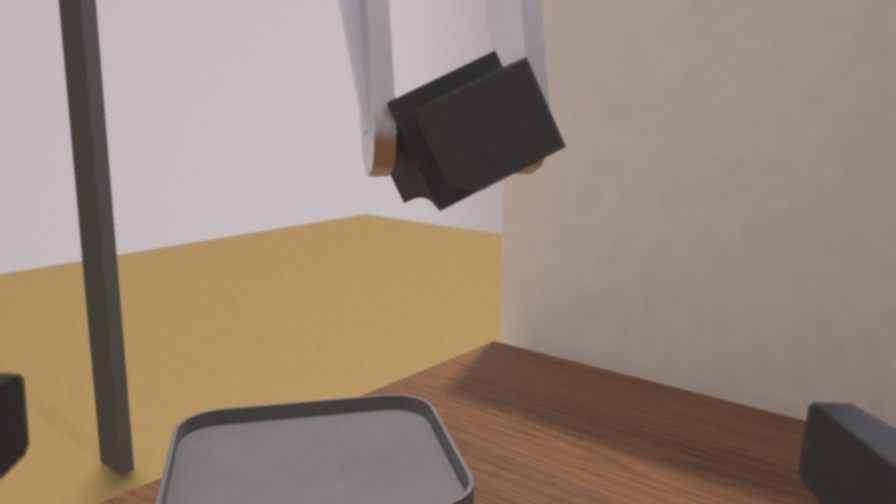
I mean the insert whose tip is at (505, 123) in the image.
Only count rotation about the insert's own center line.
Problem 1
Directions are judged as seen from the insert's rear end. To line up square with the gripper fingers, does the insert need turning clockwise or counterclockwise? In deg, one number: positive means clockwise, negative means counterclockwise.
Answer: -25
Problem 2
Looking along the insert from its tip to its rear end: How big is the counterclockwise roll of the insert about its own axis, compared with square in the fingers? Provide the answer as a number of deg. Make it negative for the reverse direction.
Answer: 25
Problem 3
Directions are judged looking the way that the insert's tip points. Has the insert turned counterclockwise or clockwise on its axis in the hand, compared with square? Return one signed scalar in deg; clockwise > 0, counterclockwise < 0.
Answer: 25
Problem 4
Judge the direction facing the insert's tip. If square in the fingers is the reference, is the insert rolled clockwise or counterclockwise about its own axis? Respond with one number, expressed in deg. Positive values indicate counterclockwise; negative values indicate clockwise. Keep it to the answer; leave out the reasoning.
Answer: 25
